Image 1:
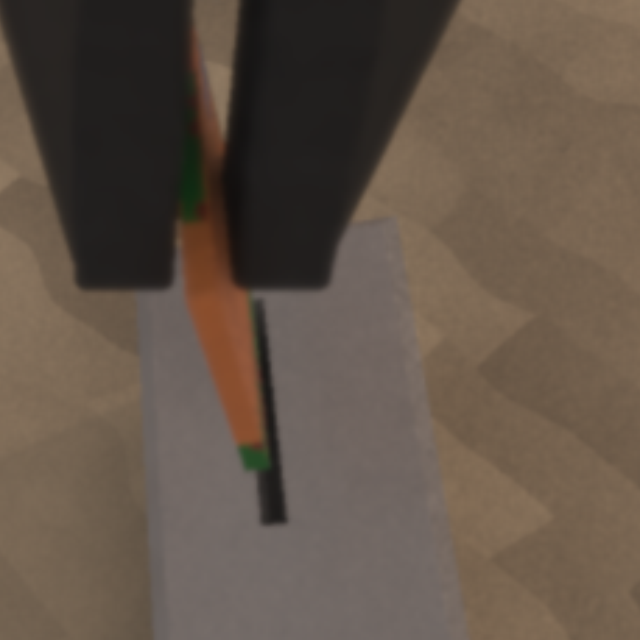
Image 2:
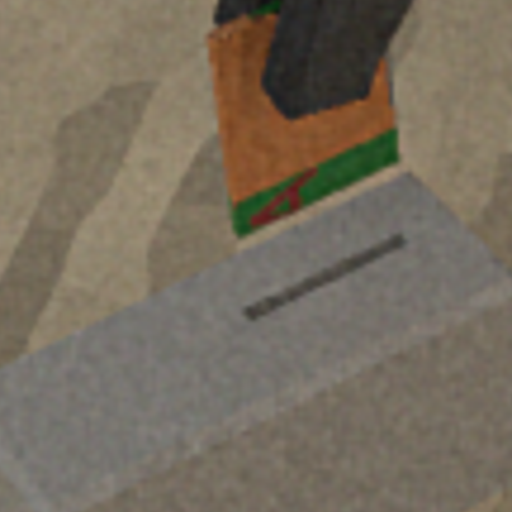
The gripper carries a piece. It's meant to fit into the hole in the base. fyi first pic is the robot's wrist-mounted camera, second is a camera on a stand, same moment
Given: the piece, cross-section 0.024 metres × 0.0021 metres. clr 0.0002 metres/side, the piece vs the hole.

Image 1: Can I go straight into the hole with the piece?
Yes. It's lined up and straight, so slide it straight in.

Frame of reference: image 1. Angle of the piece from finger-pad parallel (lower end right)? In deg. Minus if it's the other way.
+13.0
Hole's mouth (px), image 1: [262, 406]
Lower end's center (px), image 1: [245, 346]
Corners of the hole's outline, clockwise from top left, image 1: [239, 300], [263, 297], [287, 523], [260, 526]
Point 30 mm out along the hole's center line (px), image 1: [221, 257]
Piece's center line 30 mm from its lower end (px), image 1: [193, 161]
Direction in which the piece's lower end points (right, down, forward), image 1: [0.22, 0.48, 0.85]
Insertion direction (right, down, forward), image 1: [0.22, 0.48, 0.85]
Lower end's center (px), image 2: [317, 197]
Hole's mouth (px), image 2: [325, 276]
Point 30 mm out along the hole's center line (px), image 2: [305, 98]
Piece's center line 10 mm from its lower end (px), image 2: [310, 136]
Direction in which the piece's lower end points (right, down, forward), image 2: [0.05, 0.65, 0.76]
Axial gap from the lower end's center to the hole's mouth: 0.0136 m
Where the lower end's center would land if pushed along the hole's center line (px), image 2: [326, 276]
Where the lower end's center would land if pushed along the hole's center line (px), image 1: [262, 406]
